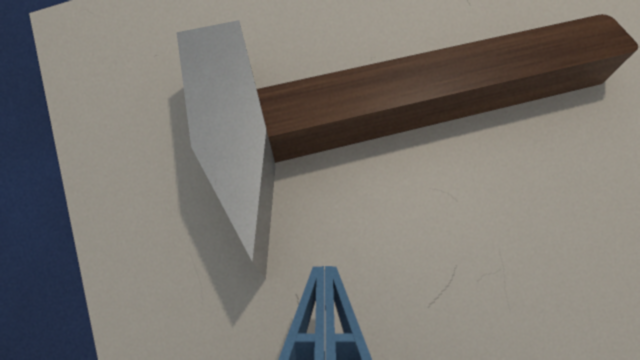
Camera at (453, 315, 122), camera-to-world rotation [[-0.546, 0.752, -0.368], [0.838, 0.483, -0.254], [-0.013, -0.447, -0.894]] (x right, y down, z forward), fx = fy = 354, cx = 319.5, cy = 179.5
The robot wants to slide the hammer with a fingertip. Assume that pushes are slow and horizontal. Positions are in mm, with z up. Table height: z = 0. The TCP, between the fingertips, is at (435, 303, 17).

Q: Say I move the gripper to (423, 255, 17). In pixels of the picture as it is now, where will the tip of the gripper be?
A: (223, 167)

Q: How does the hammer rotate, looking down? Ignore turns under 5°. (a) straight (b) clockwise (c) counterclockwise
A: b
